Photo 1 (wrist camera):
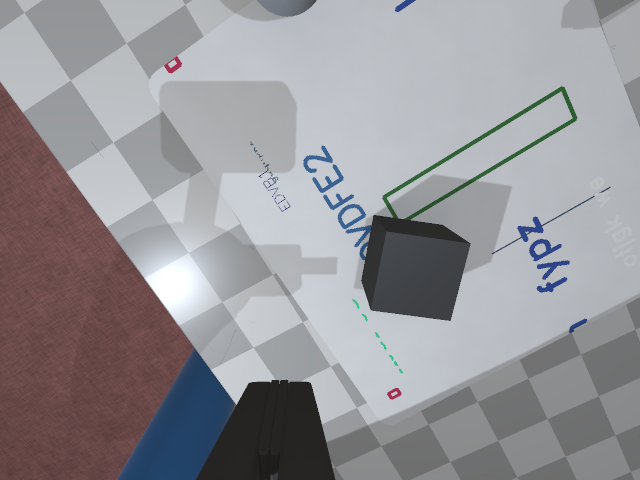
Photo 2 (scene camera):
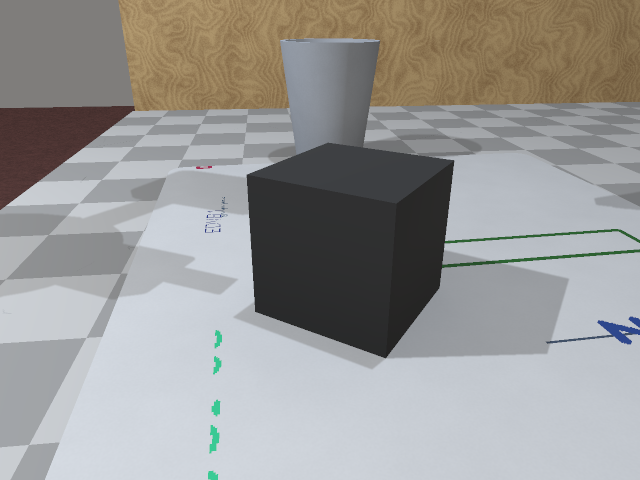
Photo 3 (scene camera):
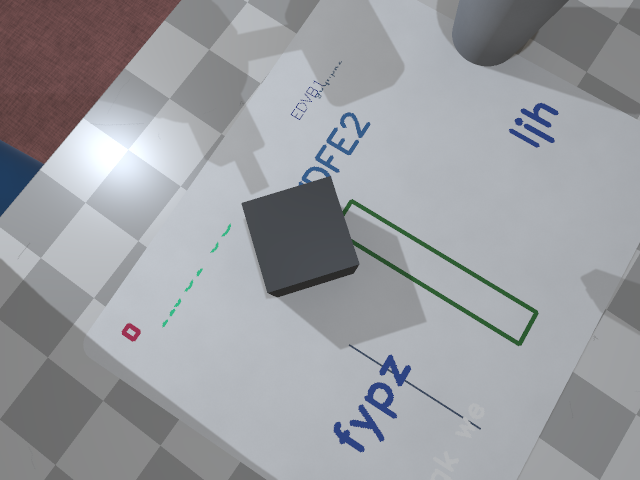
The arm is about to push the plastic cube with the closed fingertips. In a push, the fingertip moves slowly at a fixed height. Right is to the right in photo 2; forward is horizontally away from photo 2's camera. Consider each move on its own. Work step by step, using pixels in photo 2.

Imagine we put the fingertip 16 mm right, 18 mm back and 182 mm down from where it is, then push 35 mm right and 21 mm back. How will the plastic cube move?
Center of mass: [353, 237]
Path: [242, 256] to [323, 280]
The line of the push goes through the center of mass.
That leaves almost no lever to turn it.
Answer: It slides along with almost no turn.

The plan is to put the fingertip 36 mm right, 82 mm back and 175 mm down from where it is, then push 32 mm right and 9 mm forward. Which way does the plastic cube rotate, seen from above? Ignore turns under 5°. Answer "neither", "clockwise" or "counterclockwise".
Center of mass: [353, 237]
Path: [273, 325] to [372, 309]
Looking along the push, its line passes 27 mm right of the center of mass.
Pushing on the right turns it counterclockwise.
Answer: counterclockwise
